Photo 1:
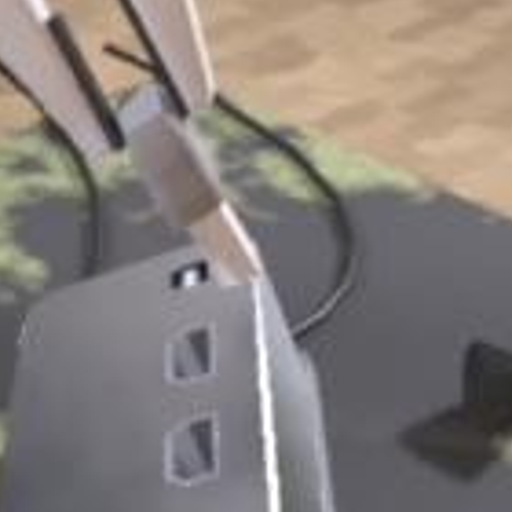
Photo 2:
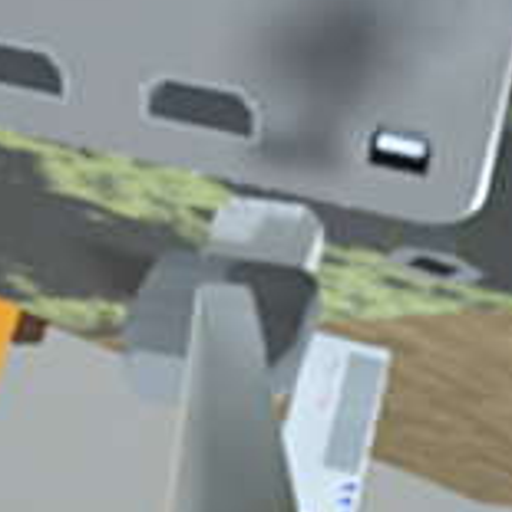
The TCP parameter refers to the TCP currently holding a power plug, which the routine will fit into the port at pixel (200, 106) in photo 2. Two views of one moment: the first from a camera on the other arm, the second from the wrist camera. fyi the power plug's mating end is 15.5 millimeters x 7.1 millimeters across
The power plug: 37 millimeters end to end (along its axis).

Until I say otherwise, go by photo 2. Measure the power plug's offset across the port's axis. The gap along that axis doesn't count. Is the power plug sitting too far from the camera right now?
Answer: Yes
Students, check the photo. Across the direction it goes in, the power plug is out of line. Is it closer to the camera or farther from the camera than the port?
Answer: Farther
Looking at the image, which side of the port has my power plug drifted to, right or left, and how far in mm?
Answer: Right, 15.8 mm
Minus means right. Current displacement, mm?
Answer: -15.8 mm
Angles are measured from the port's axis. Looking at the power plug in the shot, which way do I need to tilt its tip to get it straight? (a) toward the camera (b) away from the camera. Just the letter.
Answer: a
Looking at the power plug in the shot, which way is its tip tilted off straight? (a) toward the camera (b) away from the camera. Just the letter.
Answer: b
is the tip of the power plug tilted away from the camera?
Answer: yes
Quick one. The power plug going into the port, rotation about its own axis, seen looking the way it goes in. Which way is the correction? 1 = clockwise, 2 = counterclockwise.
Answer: 1
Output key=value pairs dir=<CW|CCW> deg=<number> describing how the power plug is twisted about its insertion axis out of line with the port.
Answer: dir=CCW deg=8
